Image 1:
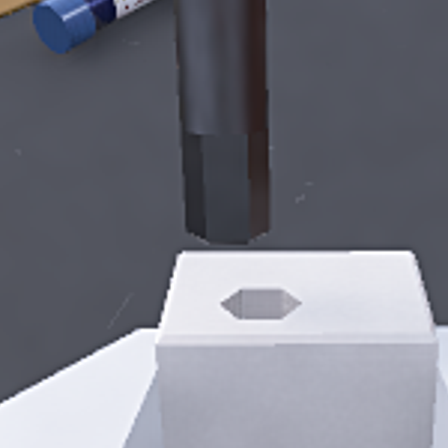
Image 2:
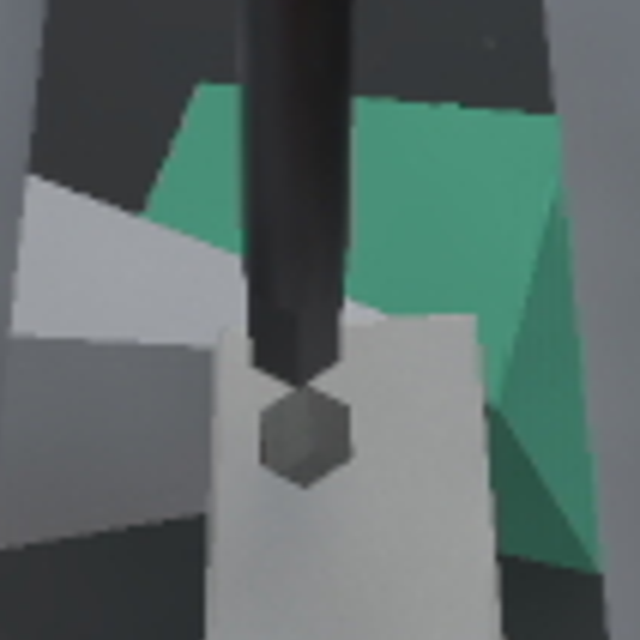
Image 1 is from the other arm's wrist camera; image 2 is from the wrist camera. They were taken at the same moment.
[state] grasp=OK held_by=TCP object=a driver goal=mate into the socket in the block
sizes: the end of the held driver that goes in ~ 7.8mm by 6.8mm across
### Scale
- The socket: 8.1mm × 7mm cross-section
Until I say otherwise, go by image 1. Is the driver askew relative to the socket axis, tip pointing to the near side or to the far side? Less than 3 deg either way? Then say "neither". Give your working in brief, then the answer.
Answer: Tip at (228, 235)
20 mm back along its center line: (220, 7)
If it were straight, that would be at (218, 9)
The difference has a component of 3.2 px to the far side
At about 1.94 px/mm, that's 3.2 / 1.94 = 1.6 mm
Its back end leans asin(1.6 / 20) = 5° that way, so its tip points to the near side
So: Near side

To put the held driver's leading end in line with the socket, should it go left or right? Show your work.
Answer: Tip at (228, 235), socket at (260, 303)
Gap along the axis ≈ 7.2 mm
Pushed straight in, it lands at (231, 304)
Its miss has a component of 28.9 px left
Scale that way ≈ 10.37 px/mm
Offset = 28.9 / 10.37 = 2.8 mm
So: Right
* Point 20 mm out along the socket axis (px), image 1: (254, 95)
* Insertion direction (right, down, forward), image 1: [-0.01, 0.88, 0.48]
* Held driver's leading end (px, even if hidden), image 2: (294, 342)
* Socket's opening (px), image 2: (305, 435)
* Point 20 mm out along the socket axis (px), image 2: (283, 270)
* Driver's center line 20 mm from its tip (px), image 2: (294, 169)
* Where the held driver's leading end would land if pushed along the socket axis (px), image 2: (301, 399)
